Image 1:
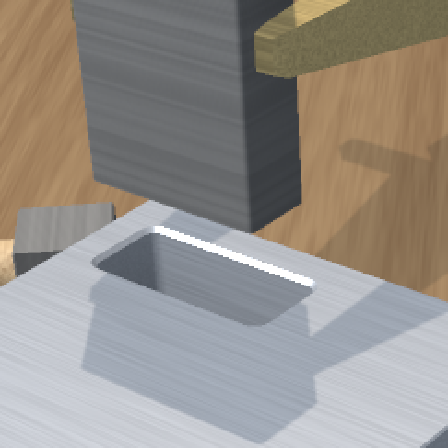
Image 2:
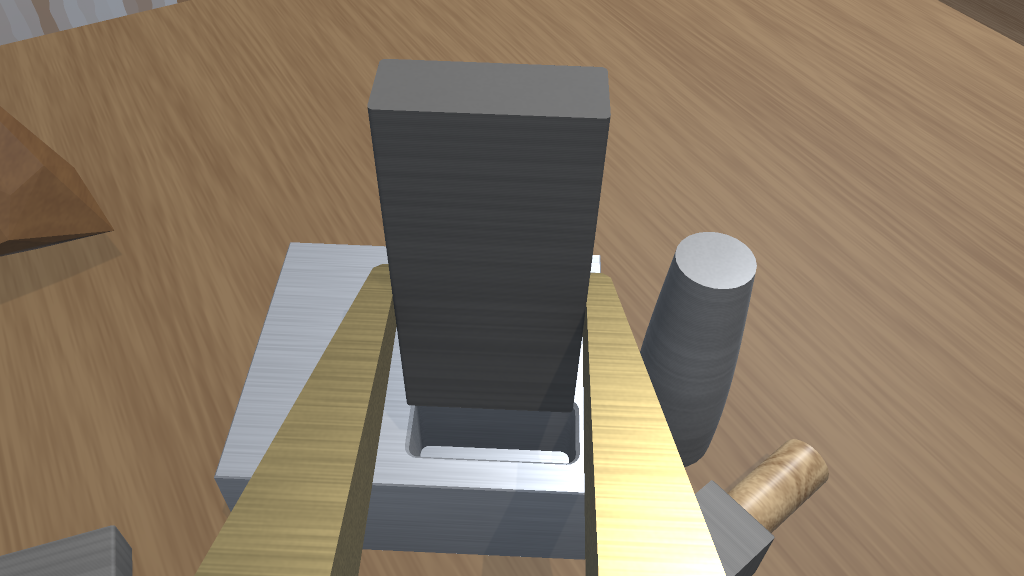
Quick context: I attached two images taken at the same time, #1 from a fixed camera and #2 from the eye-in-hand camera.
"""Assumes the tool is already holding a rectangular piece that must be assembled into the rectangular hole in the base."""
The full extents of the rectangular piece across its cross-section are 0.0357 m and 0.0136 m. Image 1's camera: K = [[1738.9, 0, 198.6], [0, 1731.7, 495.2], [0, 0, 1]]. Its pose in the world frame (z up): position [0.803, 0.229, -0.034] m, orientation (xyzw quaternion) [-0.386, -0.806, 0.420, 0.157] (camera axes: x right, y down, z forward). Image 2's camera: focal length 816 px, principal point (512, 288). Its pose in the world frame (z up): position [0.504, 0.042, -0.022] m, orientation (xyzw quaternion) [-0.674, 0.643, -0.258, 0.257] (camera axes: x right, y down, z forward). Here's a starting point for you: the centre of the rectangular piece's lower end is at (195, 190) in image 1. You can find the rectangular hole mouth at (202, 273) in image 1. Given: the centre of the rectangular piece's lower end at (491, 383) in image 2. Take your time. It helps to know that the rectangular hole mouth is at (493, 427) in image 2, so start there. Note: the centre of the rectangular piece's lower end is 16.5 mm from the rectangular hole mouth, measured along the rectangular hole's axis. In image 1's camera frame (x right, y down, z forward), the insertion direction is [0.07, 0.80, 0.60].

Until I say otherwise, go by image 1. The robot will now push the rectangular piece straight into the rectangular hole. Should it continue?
Yes. It's lined up and straight, so guide it straight in.
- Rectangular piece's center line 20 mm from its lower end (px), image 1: (186, 78)
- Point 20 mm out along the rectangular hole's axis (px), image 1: (193, 169)
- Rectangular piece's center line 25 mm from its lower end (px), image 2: (491, 307)
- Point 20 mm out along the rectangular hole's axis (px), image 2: (493, 376)
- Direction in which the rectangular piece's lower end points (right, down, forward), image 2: [-0.02, 0.68, 0.73]
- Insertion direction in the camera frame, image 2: [-0.02, 0.68, 0.73]
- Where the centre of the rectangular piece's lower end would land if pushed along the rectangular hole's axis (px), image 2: (491, 425)
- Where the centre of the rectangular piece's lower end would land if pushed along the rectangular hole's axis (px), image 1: (202, 276)
